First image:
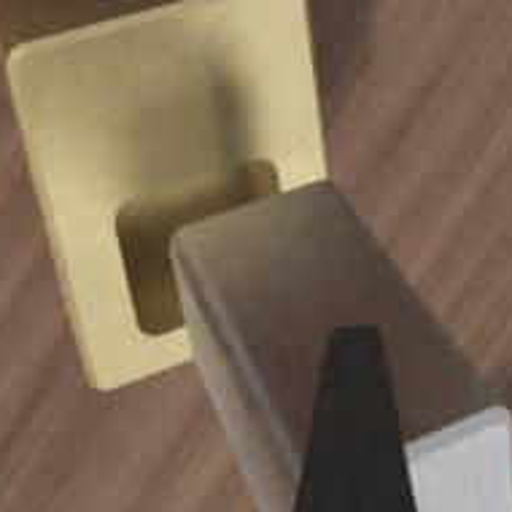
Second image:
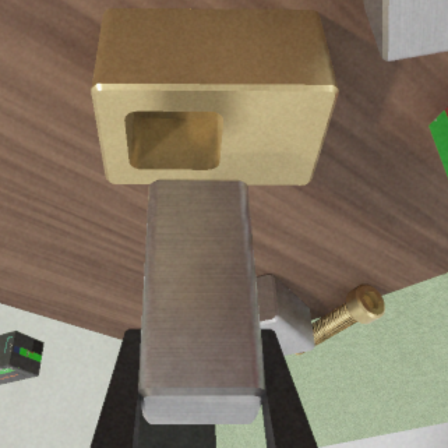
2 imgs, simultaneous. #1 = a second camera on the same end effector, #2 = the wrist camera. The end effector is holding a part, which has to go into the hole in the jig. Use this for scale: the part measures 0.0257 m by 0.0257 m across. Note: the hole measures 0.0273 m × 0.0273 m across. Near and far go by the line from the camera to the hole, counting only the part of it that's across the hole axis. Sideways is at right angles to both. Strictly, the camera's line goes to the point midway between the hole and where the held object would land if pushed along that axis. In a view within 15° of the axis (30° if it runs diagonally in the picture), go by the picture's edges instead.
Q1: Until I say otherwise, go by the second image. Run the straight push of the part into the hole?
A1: Not yet. Move the part 7 mm to the left and 4 mm toward the viewer. Then push it straight in.

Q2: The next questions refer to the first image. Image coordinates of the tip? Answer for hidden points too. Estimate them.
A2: [263, 269]

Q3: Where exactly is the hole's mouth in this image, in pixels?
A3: [207, 248]

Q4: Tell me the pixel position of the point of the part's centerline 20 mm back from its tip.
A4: [313, 356]

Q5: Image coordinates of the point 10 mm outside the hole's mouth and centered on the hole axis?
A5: [226, 284]

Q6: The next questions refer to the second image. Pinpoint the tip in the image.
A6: [197, 203]

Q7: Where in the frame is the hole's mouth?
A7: [174, 142]

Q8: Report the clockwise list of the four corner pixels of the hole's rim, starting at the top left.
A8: [123, 111], [224, 111], [219, 170], [129, 169]

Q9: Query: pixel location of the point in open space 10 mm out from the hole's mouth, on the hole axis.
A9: [173, 171]

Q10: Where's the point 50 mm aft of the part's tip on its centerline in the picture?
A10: [201, 406]

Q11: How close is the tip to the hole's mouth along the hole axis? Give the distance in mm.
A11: 18 mm

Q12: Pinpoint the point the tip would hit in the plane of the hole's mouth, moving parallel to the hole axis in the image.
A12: [196, 151]

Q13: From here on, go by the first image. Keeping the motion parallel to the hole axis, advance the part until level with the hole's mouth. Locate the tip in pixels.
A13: [226, 206]
